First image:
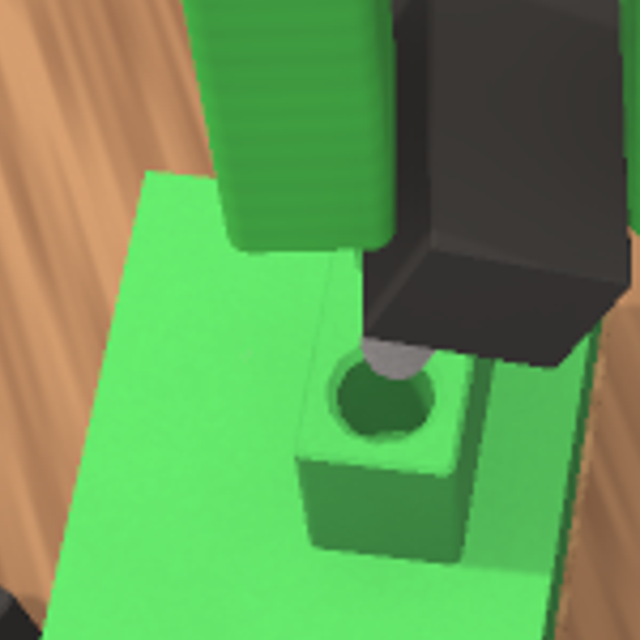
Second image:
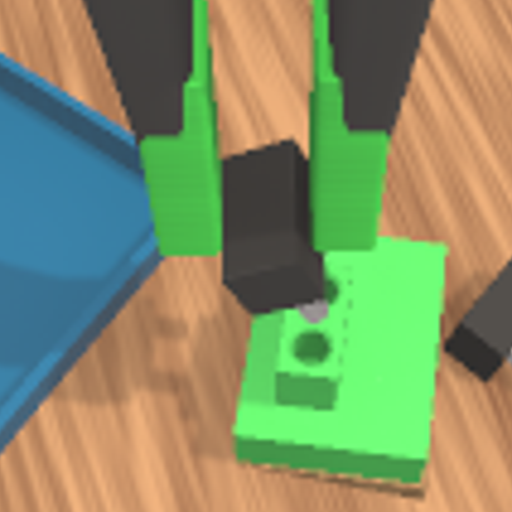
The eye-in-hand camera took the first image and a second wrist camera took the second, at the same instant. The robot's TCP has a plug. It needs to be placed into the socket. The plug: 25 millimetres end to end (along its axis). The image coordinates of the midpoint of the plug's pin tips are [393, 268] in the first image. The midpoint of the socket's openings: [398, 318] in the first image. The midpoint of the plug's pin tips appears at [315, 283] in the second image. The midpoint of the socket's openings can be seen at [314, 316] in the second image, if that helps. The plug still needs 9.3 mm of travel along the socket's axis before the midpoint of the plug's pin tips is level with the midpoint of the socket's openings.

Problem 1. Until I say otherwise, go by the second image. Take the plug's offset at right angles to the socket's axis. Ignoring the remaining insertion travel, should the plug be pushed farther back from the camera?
No.

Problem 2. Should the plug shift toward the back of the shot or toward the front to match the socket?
Toward the front

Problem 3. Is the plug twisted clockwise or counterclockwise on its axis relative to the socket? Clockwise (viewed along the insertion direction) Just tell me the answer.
Counterclockwise

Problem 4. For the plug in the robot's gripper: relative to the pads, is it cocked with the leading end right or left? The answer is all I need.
Right

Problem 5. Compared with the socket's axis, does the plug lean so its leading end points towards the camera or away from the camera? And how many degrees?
Towards, 1°
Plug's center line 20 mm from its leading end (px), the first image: [501, 122]
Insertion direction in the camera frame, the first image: [0.03, 0.37, 0.93]
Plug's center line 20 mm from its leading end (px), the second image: [269, 222]
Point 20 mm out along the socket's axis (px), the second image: [317, 259]
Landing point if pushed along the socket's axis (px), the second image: [313, 309]
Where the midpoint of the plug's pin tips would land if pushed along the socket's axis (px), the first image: [399, 338]

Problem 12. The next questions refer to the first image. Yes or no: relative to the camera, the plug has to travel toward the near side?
No

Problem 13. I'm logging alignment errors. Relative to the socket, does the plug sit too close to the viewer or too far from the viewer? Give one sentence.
It sits too close to the viewer.
